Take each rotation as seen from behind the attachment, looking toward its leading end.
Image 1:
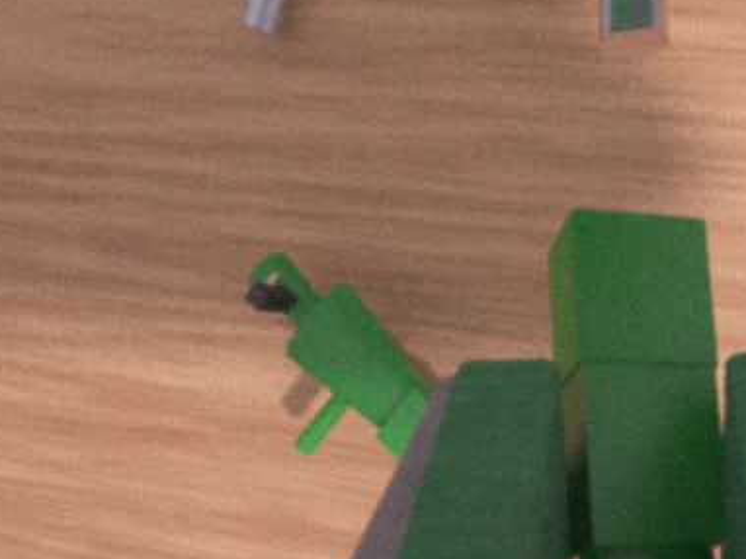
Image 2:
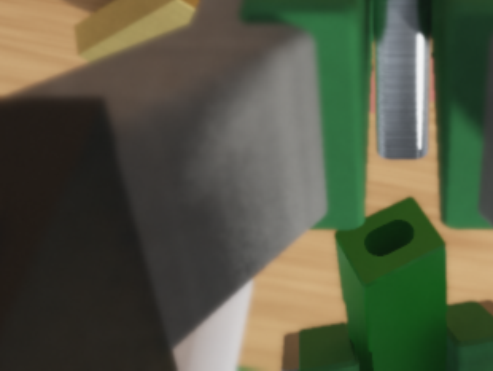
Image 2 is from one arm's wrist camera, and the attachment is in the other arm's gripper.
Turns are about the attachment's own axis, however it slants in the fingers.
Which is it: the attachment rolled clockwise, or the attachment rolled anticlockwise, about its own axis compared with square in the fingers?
Clockwise
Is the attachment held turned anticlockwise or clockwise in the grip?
Clockwise
